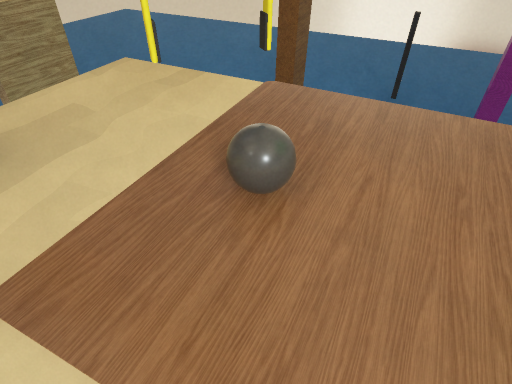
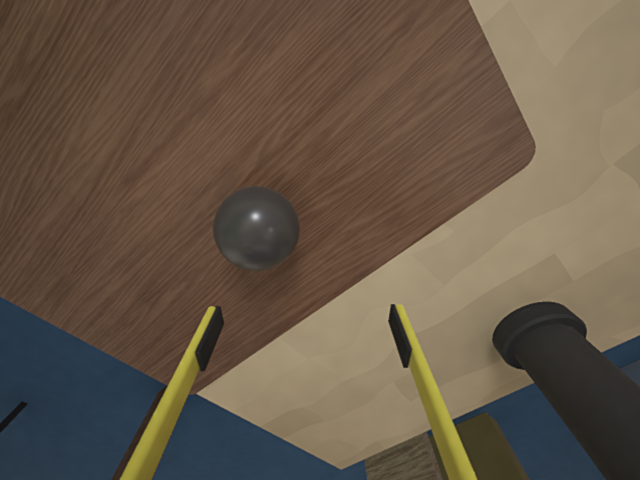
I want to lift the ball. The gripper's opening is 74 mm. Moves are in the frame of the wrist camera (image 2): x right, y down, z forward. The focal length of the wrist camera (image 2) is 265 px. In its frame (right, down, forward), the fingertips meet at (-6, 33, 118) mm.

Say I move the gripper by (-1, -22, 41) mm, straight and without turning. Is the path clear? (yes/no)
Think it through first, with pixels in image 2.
Path of the gripper's tip: (306, 313) to (308, 258)
Height above the table: 134 mm to 87 mm
Nothing is in the way.
Answer: yes

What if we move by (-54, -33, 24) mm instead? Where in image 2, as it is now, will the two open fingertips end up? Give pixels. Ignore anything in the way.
(138, 240) and (276, 239)

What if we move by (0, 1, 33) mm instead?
(244, 300) and (374, 299)

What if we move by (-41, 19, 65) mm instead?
(198, 315) and (305, 314)

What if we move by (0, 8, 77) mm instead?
(261, 296) and (361, 295)

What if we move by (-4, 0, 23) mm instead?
(230, 302) and (370, 300)

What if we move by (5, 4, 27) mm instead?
(250, 307) and (385, 305)

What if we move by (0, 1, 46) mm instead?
(249, 295) and (369, 294)

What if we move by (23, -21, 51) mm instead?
(288, 258) and (404, 257)
